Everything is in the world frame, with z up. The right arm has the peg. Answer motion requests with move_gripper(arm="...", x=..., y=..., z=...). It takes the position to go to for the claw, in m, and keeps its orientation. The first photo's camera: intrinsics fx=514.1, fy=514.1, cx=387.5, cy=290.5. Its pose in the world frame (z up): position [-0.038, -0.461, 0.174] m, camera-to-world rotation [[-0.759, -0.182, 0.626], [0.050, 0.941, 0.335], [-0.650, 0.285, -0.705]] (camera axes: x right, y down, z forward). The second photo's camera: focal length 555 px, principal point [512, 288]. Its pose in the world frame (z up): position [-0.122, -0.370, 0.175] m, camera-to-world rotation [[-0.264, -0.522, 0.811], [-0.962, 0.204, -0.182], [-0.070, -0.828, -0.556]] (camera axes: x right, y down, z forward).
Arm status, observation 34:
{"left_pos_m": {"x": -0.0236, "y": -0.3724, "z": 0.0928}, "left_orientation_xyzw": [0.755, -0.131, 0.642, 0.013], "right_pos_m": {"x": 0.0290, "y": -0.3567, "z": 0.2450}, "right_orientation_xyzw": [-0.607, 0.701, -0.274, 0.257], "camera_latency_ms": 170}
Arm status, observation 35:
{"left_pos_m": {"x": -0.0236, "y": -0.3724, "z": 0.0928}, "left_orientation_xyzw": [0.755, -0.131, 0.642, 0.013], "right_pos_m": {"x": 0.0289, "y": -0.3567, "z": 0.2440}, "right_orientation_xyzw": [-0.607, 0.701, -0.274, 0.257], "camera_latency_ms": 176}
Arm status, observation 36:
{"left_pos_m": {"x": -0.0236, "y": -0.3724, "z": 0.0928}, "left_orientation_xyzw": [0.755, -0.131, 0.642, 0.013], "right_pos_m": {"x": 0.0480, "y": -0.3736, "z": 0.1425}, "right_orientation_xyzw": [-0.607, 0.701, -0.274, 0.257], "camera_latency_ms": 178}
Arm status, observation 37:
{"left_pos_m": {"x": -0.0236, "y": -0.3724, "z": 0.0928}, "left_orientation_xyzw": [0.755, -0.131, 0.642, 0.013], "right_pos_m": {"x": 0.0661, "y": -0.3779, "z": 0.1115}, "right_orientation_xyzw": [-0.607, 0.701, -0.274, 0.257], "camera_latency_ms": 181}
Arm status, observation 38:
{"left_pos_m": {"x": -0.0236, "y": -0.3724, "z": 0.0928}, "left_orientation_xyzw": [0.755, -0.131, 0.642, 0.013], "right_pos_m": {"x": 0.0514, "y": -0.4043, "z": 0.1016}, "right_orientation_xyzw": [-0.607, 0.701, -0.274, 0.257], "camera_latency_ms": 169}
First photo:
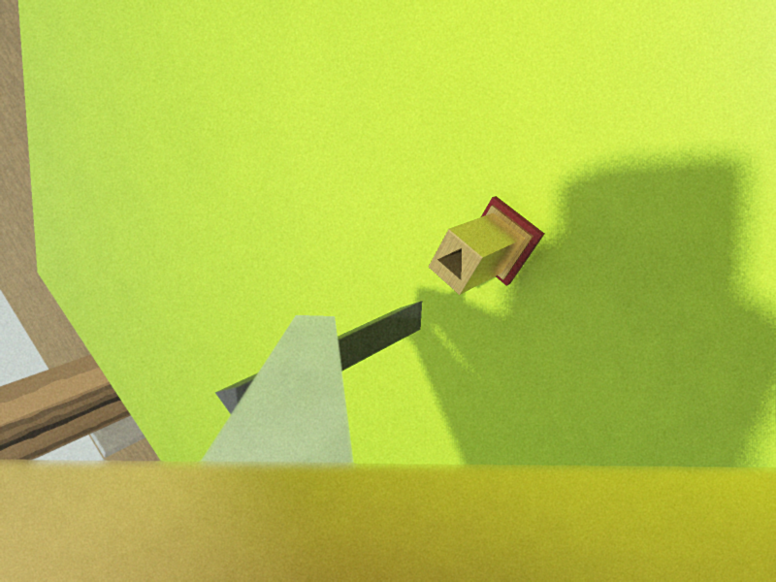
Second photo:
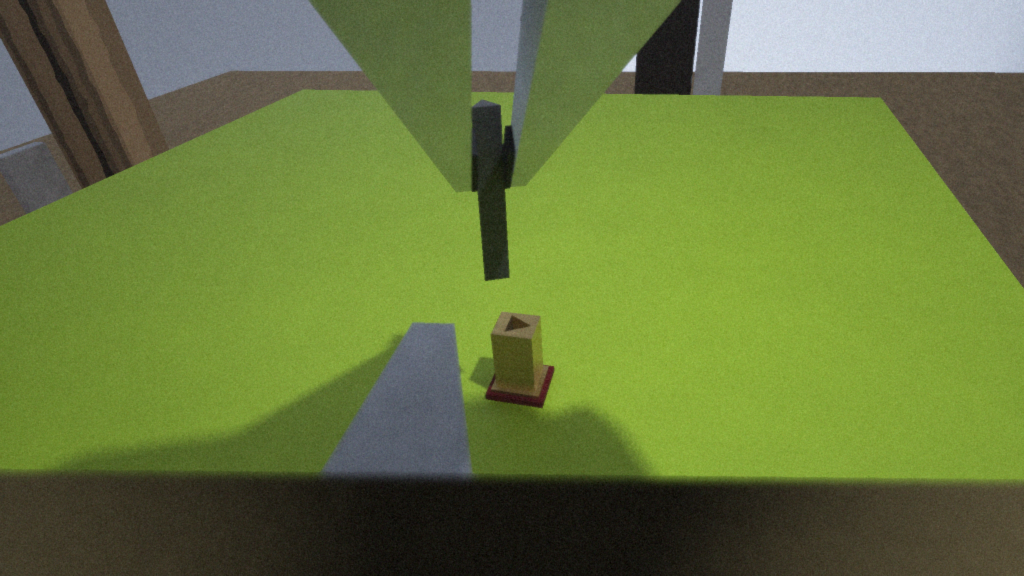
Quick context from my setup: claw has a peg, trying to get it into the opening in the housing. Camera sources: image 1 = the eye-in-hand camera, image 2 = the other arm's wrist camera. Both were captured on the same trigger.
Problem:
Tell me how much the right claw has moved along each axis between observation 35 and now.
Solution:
{"x": 0.0225, "y": -0.0476, "z": -0.1424}
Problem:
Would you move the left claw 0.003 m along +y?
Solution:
move_gripper(arm="left", x=-0.0236, y=-0.3694, z=0.0928)
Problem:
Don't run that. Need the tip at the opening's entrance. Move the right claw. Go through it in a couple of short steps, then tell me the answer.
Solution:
Now at {"x": 0.0514, "y": -0.4043, "z": 0.1016}
Move by {"x": 0.0053, "y": -0.0072, "z": -0.0288}
x: 0.0514 + 0.0053 = 0.0567
y: -0.4043 - 0.0072 = -0.4115
z: 0.1016 - 0.0288 = 0.0728
Answer: move_gripper(arm="right", x=0.0567, y=-0.4115, z=0.0728)
